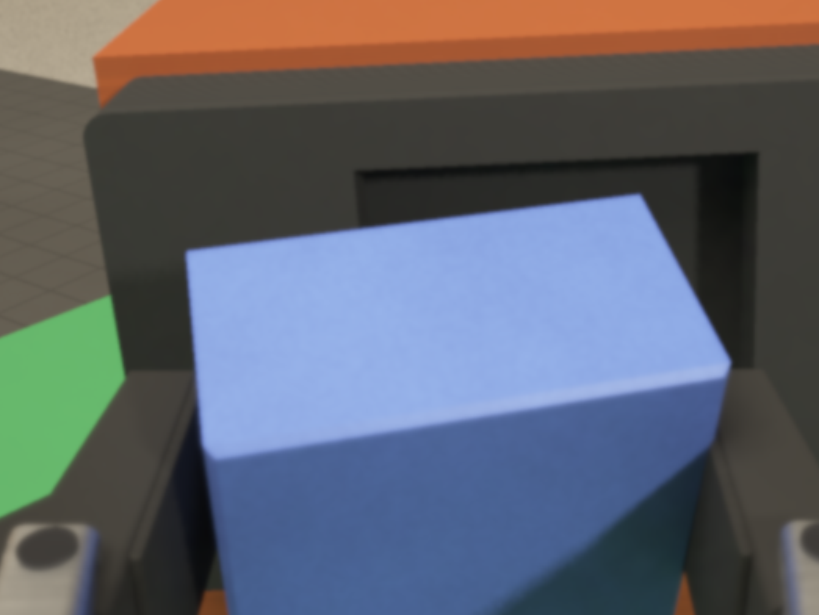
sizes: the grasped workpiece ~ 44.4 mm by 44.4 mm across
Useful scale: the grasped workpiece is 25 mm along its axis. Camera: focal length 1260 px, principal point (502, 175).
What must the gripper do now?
Swing the grasped workpiece's tail end 14° left and 18° towards the camera, pivoting on its leading end. Turn it 3° counterclockwise, as seen from its tail end. Shift the grasped workpiece 16.3 mm right and 5.0 mm away from the camera. Then push it straight in.
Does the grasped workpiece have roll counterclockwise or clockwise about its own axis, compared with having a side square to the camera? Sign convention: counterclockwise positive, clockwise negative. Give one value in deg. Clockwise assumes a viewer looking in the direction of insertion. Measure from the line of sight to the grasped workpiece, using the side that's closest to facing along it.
-11
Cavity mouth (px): (562, 341)
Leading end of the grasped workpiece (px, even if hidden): (419, 376)
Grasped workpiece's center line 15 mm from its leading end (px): (449, 485)
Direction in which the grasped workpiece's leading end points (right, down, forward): [-0.25, -0.60, 0.76]
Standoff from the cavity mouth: 17.6 mm
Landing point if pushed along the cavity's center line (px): (428, 303)
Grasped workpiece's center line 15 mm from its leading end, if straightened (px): (410, 453)
